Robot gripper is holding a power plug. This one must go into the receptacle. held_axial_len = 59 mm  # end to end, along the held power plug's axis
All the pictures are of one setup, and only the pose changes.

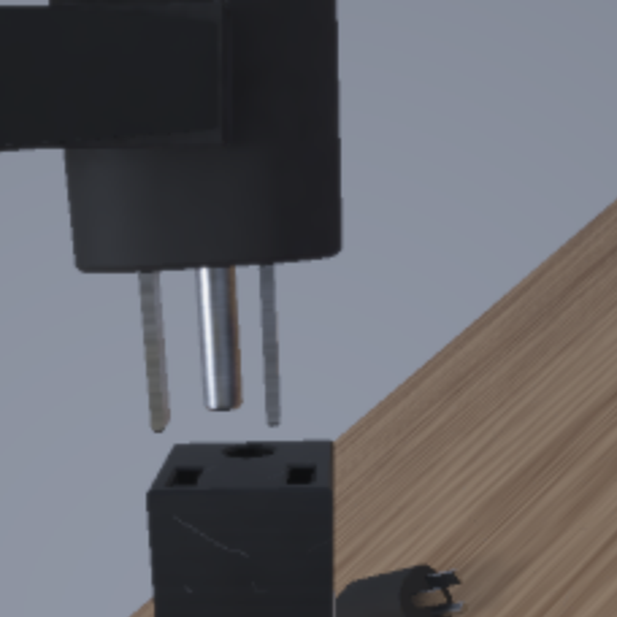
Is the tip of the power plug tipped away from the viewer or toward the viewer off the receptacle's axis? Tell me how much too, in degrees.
toward, 2 degrees
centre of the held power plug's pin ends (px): (220, 417)
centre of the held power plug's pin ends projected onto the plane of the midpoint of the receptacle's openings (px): (222, 454)

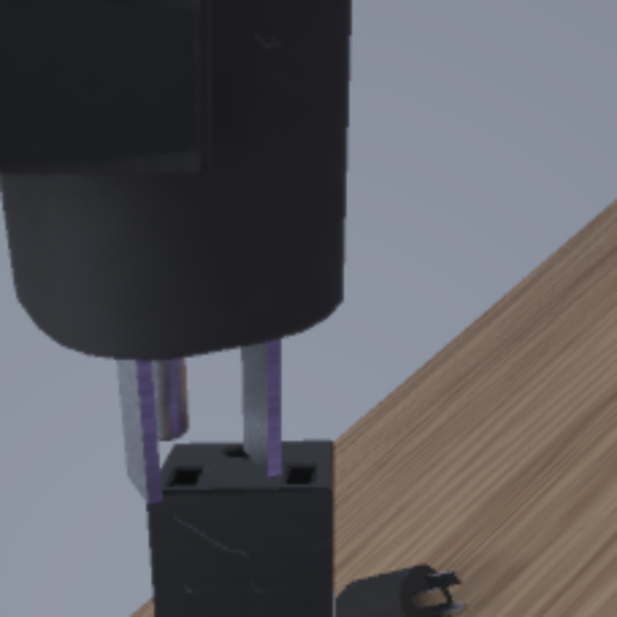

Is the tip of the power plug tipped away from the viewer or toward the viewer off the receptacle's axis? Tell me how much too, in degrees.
away, 14 degrees
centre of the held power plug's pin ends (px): (186, 456)
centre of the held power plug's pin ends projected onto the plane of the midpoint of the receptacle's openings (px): (188, 492)

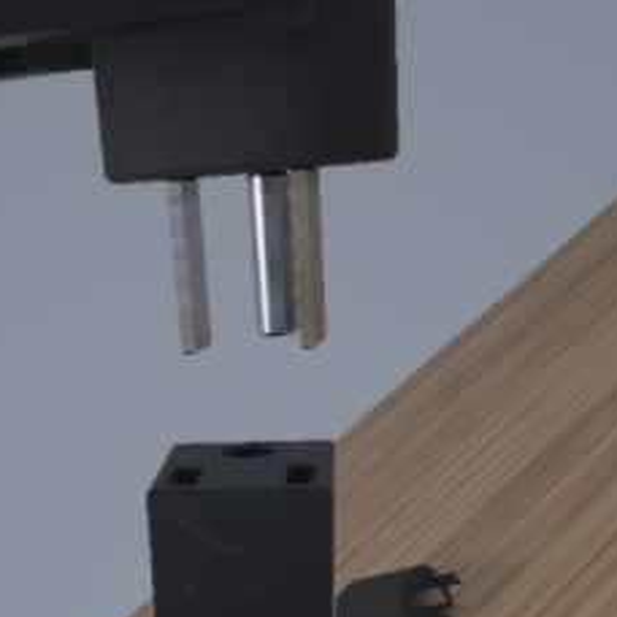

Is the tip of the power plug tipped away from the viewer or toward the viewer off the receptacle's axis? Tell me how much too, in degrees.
toward, 2 degrees
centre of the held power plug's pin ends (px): (266, 341)
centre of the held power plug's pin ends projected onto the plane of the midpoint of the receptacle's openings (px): (269, 462)

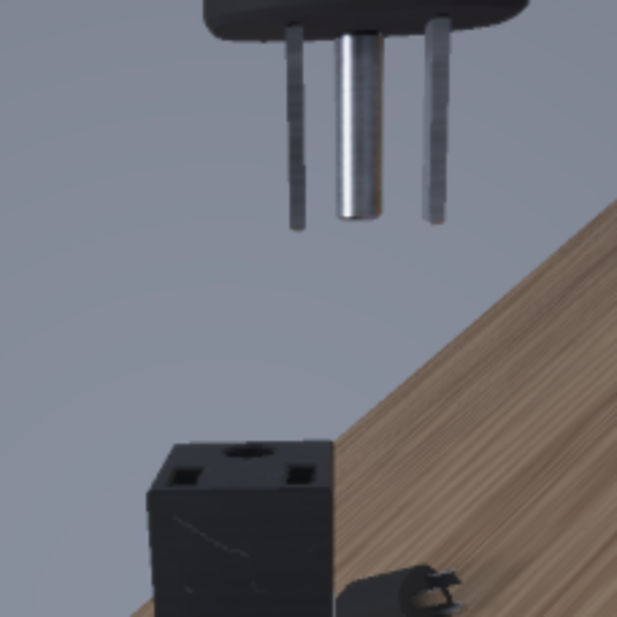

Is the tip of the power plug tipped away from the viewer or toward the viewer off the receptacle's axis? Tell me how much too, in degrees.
0 degrees
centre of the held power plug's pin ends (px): (362, 223)
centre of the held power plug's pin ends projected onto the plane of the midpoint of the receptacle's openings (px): (361, 477)

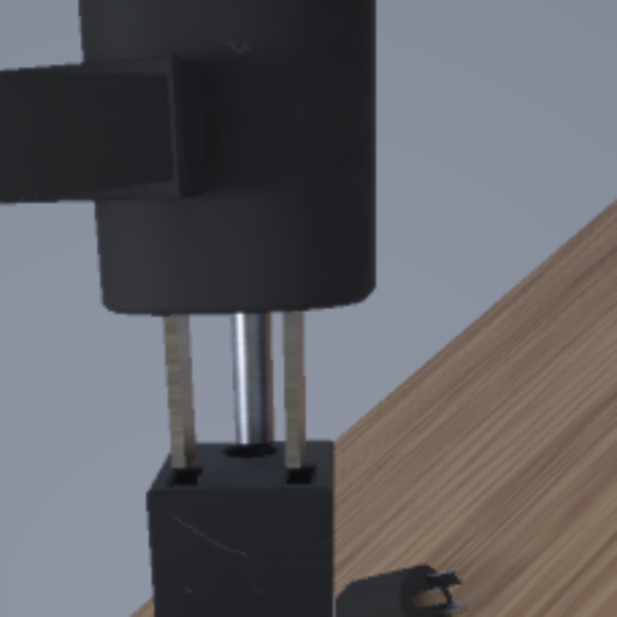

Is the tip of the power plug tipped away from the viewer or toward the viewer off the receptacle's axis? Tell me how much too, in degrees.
toward, 1 degree
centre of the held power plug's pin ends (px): (247, 454)
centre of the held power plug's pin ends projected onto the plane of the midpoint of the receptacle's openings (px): (247, 457)

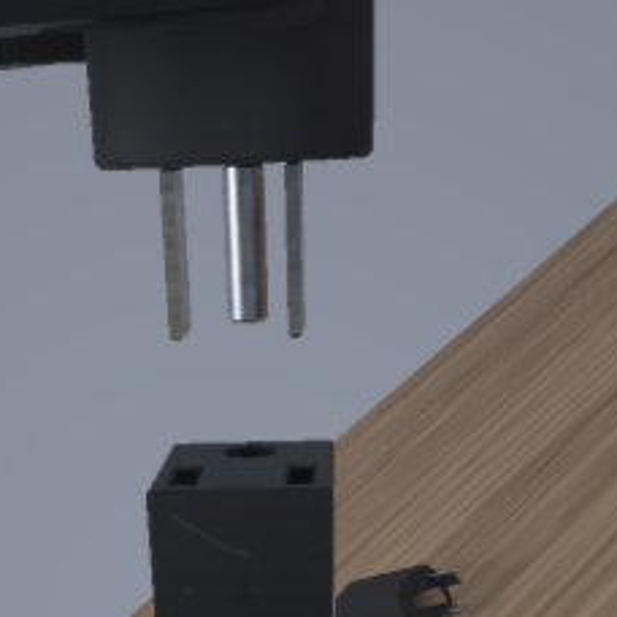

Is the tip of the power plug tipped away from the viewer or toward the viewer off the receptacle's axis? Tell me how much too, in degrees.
0 degrees
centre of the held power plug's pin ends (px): (243, 328)
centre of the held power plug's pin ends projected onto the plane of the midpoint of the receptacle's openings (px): (248, 454)

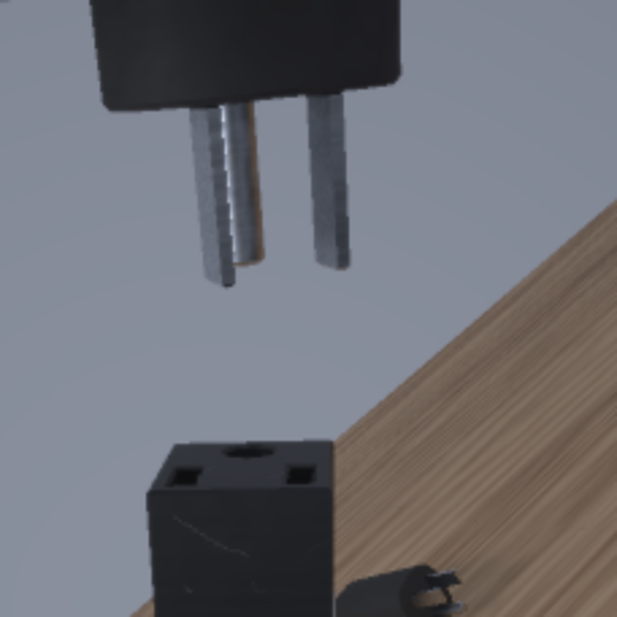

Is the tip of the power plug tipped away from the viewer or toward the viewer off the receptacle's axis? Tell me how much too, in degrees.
away, 3 degrees
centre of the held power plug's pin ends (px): (261, 269)
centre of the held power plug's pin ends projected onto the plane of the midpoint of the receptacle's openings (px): (267, 454)

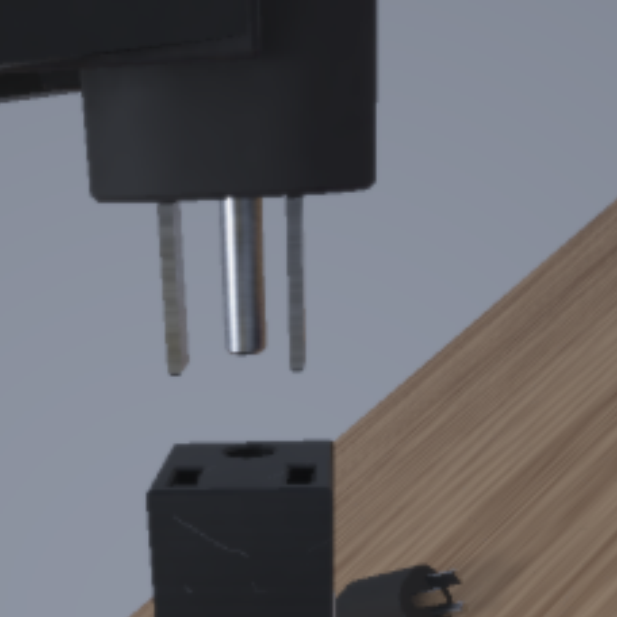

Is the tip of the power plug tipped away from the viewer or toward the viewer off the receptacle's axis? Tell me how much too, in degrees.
0 degrees
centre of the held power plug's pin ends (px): (241, 361)
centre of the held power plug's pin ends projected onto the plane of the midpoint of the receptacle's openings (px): (245, 463)
